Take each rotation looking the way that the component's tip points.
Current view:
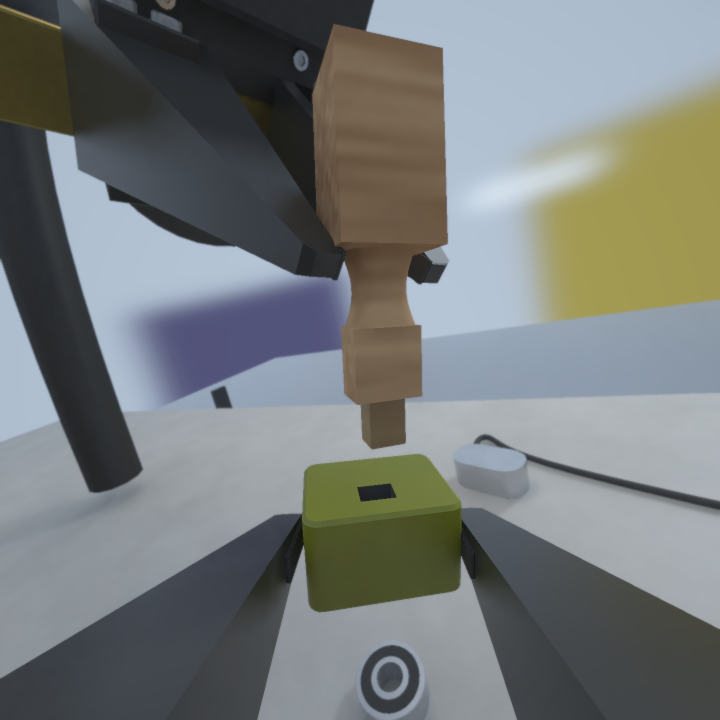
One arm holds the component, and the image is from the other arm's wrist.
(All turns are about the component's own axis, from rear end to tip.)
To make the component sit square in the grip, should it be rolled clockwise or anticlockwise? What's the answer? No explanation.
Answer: anticlockwise
